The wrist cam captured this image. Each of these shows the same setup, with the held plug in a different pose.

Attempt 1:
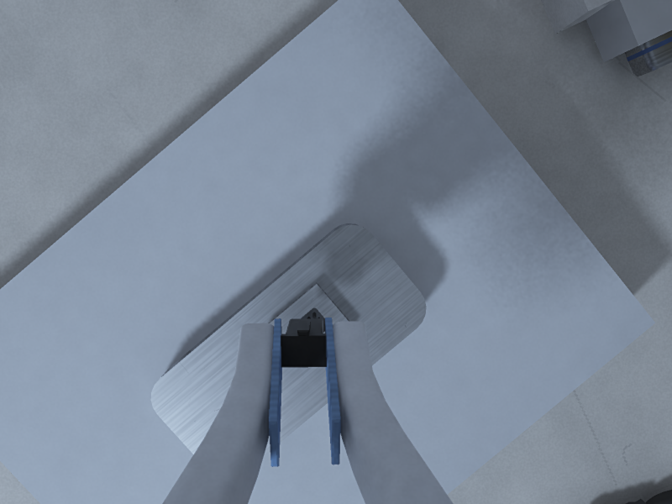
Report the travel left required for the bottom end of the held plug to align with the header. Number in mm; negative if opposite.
-0.9

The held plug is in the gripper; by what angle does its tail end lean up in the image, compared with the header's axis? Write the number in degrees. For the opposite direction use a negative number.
-1

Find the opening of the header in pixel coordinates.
x=310, y=326

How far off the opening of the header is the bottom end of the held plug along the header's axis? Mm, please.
Unclear from nearly end-on: probably 0 to 16 mm. A look from the side would settle it.

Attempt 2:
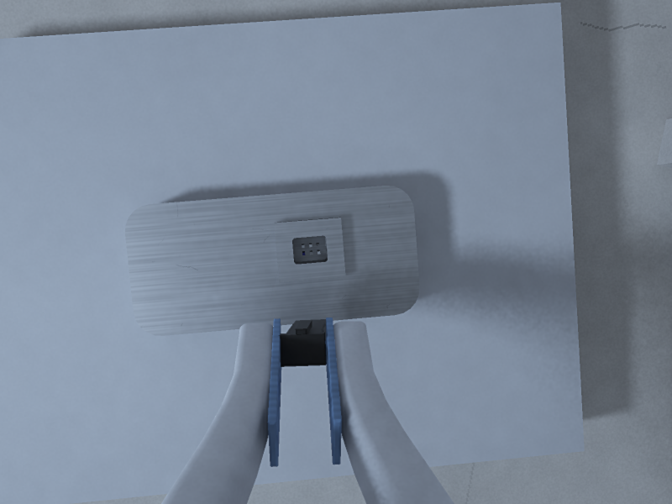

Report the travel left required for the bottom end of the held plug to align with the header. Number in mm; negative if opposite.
0.3

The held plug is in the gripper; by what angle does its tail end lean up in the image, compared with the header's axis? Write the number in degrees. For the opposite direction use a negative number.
0

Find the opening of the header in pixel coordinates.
x=310, y=250

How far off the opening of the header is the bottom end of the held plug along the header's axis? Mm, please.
Unclear from nearly end-on: probably 0 to 14 mm. A look from the side would settle it.

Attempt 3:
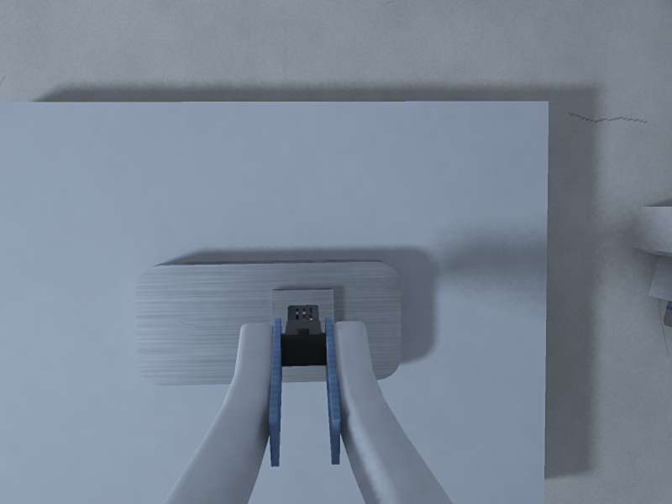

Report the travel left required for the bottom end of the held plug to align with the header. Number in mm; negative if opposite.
0.0

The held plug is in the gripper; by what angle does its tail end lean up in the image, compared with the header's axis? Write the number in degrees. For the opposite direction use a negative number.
0

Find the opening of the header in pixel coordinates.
x=303, y=317

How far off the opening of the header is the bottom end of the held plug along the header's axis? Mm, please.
Unclear from nearly end-on: probably 9 to 28 mm. A look from the side would settle it.

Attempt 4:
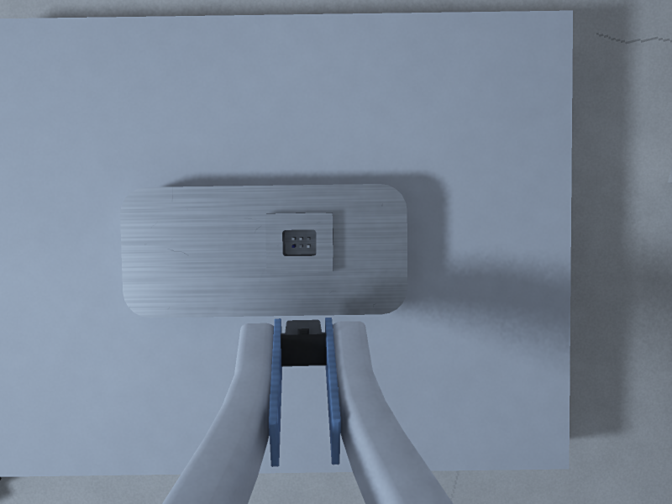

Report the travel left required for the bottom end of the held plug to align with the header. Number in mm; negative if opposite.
1.5

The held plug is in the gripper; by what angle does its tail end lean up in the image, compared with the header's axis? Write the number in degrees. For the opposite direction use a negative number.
0

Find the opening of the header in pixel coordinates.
x=299, y=243

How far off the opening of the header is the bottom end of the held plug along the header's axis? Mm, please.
Unclear from nearly end-on: probably 0 to 14 mm. A look from the side would settle it.

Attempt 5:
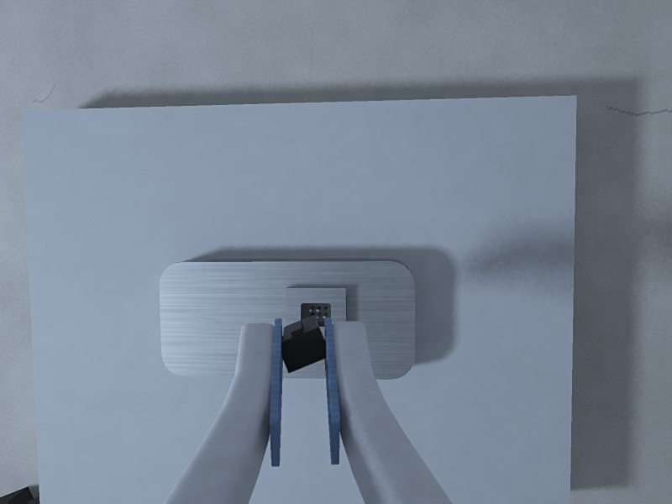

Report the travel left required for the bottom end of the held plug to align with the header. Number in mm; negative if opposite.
0.0

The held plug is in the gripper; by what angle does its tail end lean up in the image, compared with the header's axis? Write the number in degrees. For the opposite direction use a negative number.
0

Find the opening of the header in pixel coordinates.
x=315, y=314

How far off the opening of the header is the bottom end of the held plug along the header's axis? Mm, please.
Unclear from nearly end-on: probably 12 to 31 mm. A look from the side would settle it.

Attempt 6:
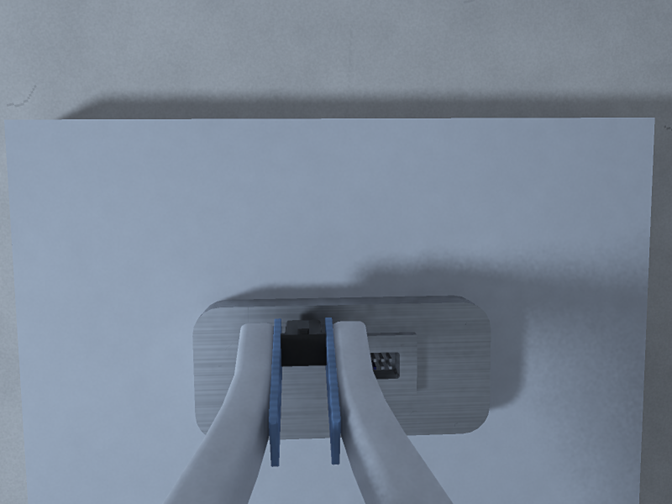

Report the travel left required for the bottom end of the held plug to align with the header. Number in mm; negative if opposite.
-17.0

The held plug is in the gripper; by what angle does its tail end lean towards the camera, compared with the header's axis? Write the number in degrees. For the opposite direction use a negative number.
2

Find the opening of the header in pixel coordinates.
x=382, y=365

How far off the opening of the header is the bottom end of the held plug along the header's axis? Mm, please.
0.2 mm

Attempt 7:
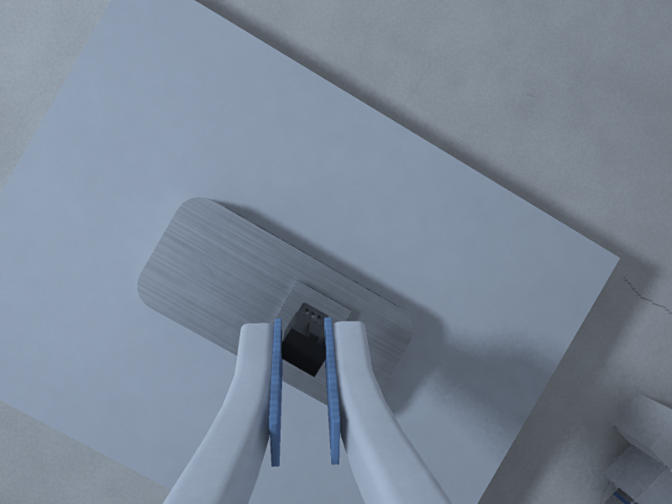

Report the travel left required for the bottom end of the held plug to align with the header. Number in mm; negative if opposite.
-2.3

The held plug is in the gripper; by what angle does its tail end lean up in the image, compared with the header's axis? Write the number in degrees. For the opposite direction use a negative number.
-5

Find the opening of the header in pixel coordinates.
x=311, y=319

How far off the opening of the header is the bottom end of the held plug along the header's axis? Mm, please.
Unclear from nearly end-on: probably 7 to 25 mm. A look from the side would settle it.

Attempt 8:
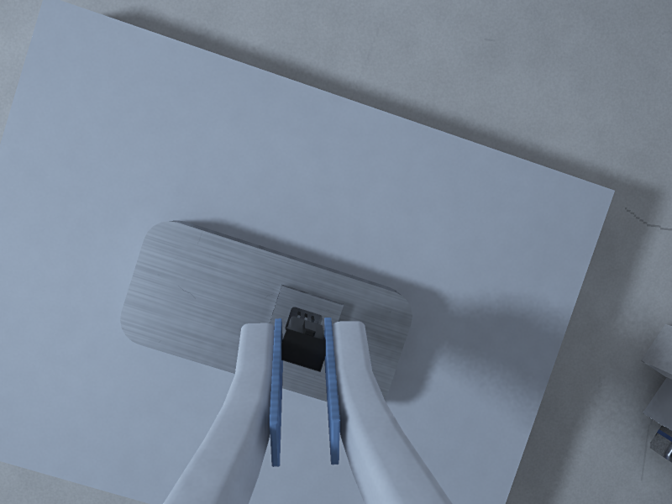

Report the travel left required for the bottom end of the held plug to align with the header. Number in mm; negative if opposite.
-0.1

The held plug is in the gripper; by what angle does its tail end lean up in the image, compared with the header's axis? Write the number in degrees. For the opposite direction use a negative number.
0

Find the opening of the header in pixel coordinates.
x=303, y=323

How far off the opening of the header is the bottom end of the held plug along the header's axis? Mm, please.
Unclear from nearly end-on: probably 0 to 18 mm. A look from the side would settle it.
